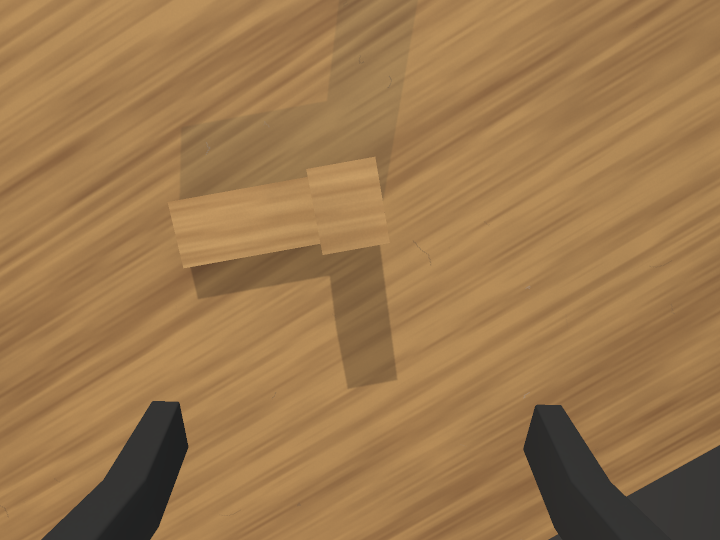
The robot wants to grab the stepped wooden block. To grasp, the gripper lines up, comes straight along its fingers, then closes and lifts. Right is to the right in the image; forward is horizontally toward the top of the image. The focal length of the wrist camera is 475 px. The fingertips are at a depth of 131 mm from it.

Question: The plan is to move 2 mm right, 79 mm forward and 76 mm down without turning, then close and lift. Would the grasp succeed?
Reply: Yes.

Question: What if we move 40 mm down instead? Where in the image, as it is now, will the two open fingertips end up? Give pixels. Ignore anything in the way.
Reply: [222, 372] and [487, 375]

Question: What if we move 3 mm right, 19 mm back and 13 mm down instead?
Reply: [211, 463] and [519, 465]

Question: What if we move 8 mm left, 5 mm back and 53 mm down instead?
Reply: [209, 371] and [455, 374]

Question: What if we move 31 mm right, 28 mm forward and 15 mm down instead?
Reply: [302, 310] and [616, 315]

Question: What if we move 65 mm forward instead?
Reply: [169, 182] and [542, 190]

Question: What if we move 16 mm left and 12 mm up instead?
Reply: [103, 449] and [485, 451]

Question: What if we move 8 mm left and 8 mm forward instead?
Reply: [152, 396] and [501, 399]
